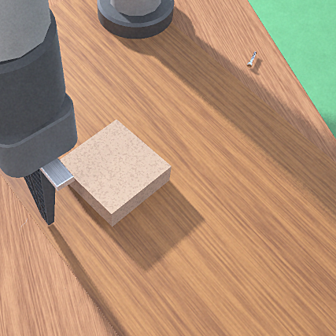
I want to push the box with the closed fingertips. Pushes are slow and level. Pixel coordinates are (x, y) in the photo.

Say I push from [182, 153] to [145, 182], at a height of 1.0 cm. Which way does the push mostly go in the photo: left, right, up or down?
left

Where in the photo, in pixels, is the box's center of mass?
[114, 171]

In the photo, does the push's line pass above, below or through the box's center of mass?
Below it

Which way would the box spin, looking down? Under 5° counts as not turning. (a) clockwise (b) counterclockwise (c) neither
a
